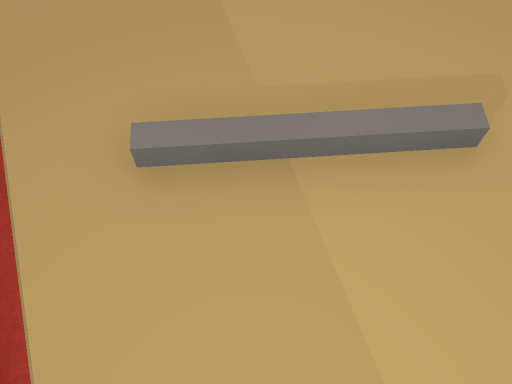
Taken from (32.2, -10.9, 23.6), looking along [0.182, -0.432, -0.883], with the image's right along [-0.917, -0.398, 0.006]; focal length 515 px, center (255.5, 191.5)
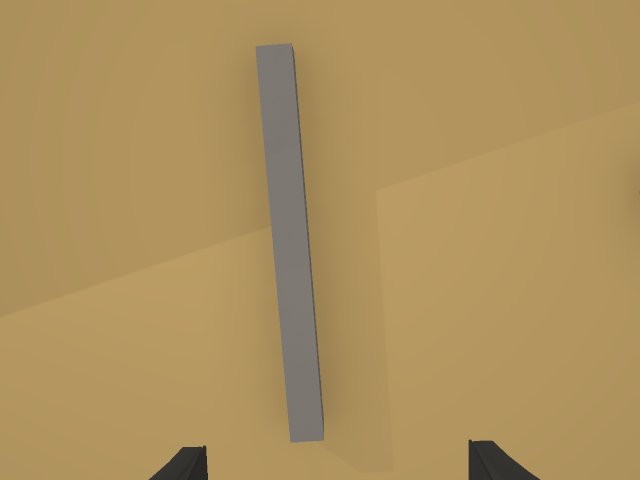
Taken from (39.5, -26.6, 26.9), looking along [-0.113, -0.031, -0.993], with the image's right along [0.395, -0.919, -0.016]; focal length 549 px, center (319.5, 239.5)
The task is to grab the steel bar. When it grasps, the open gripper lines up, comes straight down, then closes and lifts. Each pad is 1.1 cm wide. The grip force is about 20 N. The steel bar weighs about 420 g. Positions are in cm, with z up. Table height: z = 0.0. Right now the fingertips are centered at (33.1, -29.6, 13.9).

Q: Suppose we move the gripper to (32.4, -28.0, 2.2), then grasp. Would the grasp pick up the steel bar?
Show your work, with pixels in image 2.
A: Open fingertips: (225, 331) and (366, 328)
Their height above the table: 2.2 cm
Way in: clear.
Between the pads: nothing. They close 0.4 cm short of it.
Answer: No.
